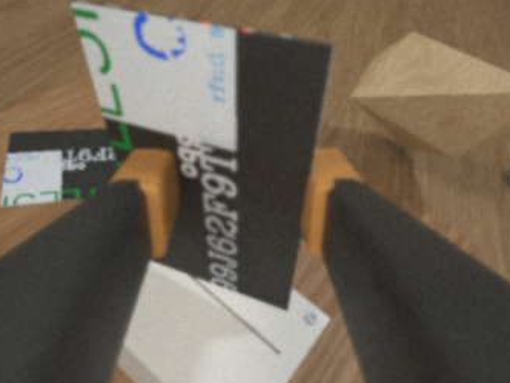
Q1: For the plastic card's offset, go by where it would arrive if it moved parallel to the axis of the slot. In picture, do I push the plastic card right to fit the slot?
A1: Yes

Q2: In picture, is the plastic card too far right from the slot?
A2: No

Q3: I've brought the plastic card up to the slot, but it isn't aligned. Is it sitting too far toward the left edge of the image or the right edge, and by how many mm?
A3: The left edge, 4 mm

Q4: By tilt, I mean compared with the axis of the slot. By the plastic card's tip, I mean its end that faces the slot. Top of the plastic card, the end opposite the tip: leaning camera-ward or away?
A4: Away

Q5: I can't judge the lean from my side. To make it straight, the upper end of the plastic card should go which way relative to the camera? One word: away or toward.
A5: toward

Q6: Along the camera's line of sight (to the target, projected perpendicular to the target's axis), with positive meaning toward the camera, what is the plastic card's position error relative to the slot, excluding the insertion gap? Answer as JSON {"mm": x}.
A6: {"mm": -2}

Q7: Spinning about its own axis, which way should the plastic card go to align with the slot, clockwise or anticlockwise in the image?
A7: It should go clockwise.

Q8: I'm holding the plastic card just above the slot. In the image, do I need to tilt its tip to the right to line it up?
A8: No

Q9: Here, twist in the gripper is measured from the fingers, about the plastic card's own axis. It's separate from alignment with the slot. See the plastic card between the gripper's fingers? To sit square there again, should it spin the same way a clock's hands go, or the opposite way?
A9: It should spin the opposite way to a clock's hands, by 23°.

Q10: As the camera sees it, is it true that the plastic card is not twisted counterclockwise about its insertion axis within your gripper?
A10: Yes
